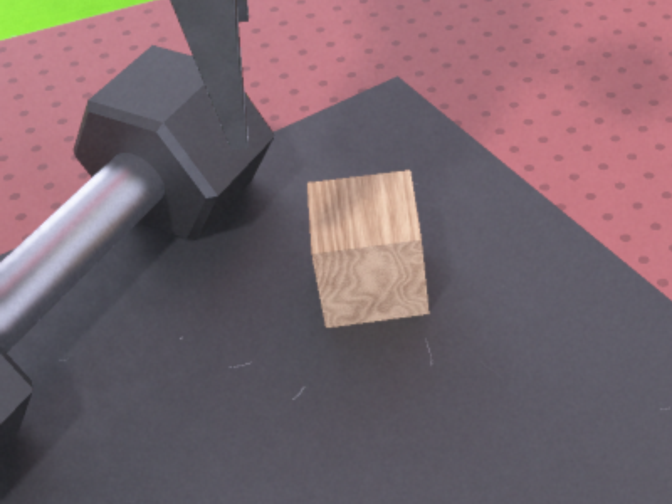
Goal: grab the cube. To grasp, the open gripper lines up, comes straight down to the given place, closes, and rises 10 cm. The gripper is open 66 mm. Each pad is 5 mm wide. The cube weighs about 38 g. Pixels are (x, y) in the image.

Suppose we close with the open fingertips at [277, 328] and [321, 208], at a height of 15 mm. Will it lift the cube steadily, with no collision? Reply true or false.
false
